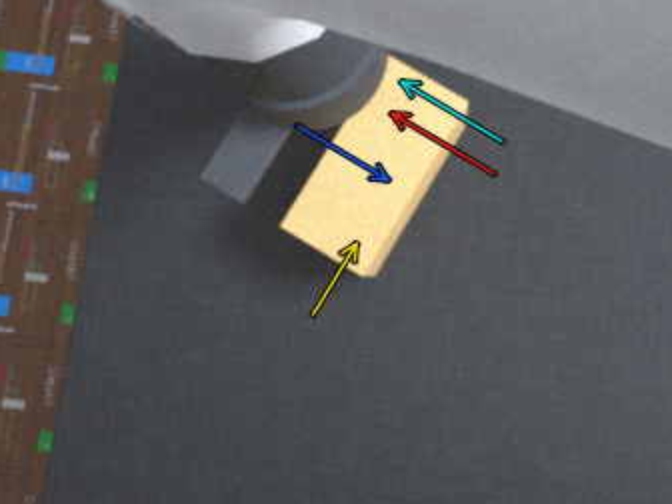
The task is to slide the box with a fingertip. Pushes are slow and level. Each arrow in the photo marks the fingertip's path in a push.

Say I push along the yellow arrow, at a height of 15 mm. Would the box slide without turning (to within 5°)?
Yes.
